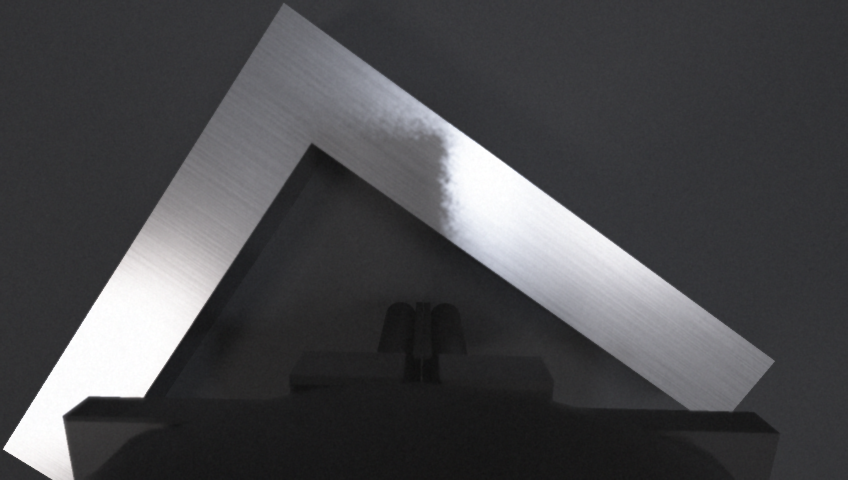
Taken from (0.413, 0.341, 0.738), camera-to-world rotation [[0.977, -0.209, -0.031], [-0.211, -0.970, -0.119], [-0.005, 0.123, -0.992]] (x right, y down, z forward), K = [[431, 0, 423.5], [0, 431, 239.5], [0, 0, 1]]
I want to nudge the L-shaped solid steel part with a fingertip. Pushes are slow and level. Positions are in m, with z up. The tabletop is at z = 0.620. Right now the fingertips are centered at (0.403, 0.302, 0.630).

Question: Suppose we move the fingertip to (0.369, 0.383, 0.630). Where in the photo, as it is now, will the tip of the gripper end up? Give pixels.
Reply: (213, 52)

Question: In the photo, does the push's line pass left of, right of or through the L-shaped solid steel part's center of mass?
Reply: Through it

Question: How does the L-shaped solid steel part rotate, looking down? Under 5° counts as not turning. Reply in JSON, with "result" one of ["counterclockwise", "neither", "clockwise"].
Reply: {"result": "neither"}

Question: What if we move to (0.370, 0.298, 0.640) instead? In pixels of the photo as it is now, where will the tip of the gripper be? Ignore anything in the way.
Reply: (291, 398)

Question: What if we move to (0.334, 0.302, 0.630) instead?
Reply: (167, 391)

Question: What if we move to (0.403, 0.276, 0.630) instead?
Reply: (443, 431)
